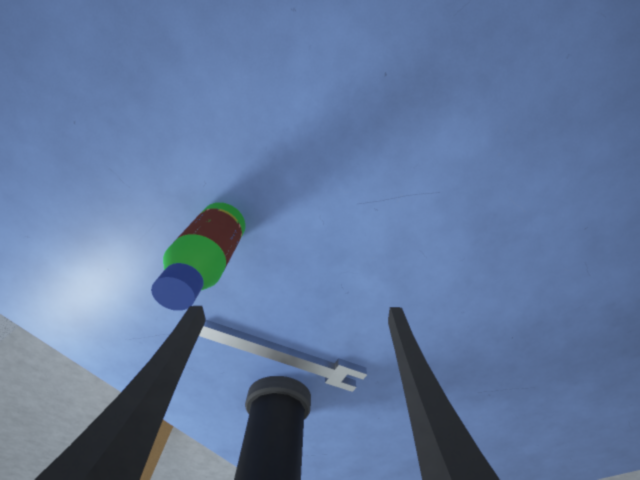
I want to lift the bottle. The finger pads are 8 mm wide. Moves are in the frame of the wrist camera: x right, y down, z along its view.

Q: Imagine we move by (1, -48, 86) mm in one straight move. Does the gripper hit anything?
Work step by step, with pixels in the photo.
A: Path of the gripper's tip: (296, 313) to (309, 206)
Height above the table: 180 mm to 82 mm
Nothing is in the way.
Answer: No
